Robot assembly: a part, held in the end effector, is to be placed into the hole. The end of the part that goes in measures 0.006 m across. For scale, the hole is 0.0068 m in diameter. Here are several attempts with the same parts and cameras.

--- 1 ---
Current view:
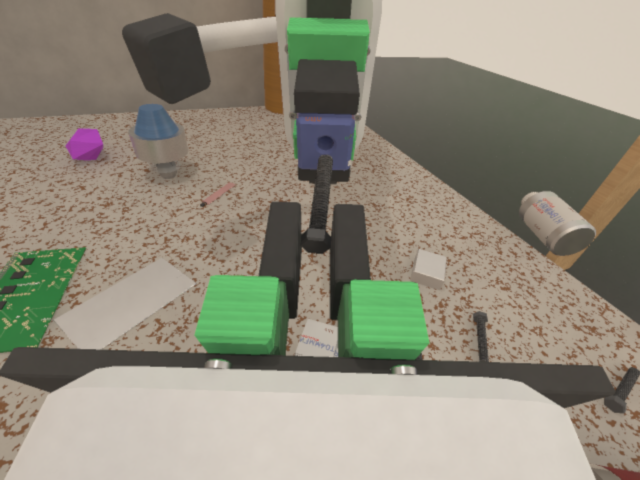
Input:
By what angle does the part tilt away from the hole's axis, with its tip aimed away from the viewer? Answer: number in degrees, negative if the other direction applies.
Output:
-5.2
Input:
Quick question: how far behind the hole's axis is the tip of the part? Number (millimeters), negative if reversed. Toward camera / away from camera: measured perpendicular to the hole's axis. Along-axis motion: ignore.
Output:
0.2
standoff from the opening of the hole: 9.3 mm

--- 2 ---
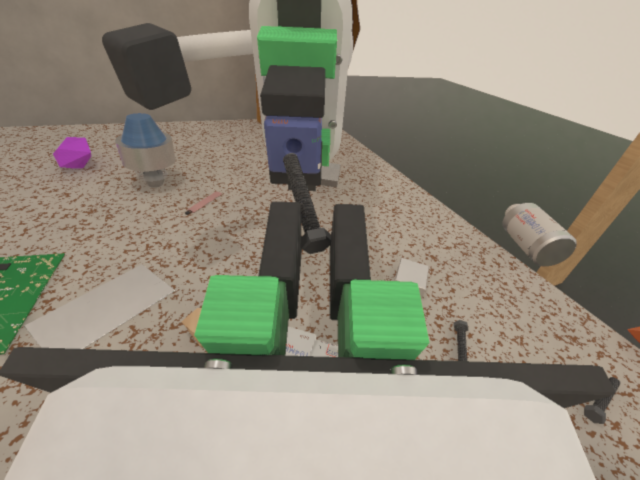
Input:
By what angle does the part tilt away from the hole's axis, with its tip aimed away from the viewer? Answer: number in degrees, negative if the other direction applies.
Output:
-7.4
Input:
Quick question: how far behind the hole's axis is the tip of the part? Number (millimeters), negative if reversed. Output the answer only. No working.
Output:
-2.4
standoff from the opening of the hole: 11.3 mm

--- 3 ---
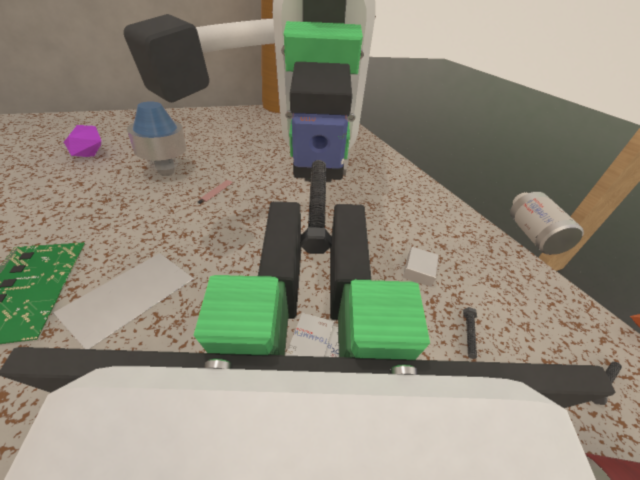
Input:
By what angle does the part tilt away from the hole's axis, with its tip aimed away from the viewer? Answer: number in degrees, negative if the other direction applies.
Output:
0.0
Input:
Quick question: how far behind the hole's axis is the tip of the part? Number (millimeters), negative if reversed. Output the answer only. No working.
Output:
0.0
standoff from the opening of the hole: 14.4 mm

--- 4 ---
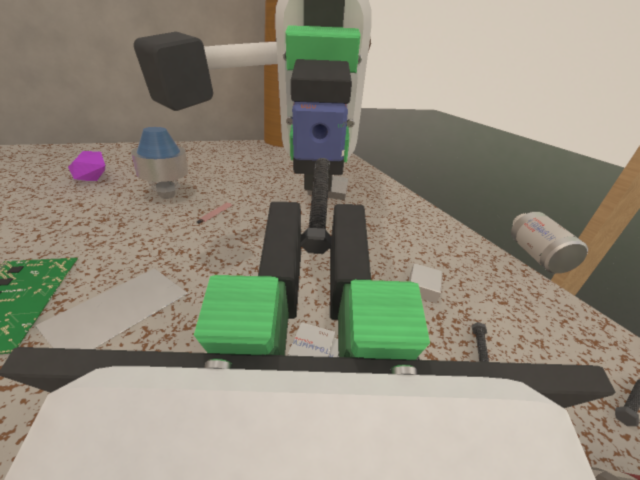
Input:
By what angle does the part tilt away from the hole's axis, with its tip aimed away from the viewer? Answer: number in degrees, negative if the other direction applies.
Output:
-9.9
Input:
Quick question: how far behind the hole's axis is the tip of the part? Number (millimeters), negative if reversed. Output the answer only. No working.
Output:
4.0
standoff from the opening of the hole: 18.1 mm
